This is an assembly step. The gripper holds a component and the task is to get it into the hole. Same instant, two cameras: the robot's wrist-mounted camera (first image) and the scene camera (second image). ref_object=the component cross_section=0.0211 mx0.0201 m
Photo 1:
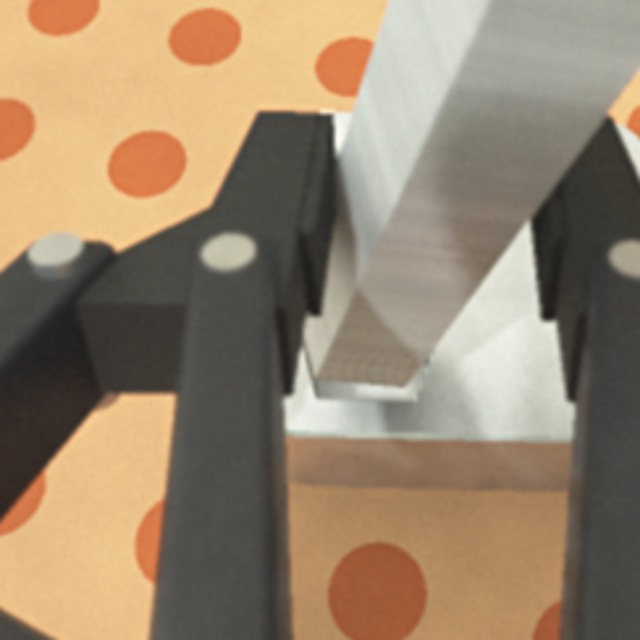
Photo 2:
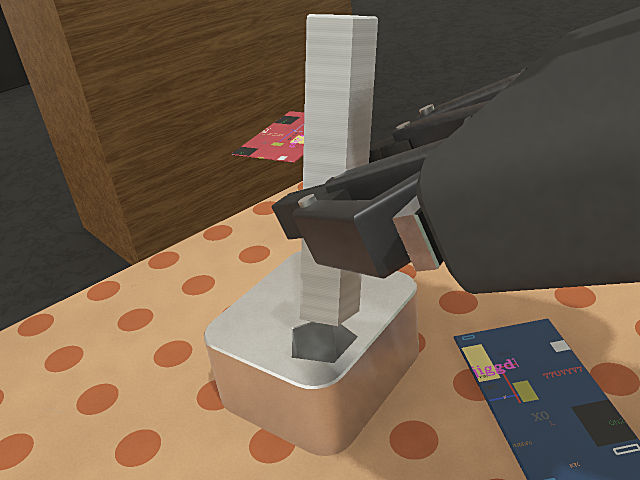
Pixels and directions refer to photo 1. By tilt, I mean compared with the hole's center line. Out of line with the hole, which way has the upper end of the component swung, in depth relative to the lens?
Toward the lens
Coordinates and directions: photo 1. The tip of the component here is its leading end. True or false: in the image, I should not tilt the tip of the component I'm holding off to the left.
True
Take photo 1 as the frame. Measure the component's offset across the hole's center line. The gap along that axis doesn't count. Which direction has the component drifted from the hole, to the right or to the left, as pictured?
It has drifted to the left.
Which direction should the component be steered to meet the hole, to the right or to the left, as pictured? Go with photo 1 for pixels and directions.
It should be steered to the right.
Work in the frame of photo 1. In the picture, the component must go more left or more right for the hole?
More right
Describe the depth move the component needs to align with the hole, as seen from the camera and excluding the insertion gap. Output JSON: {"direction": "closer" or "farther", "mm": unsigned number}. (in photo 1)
{"direction": "farther", "mm": 4.0}
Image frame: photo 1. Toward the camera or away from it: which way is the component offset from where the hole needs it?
Toward
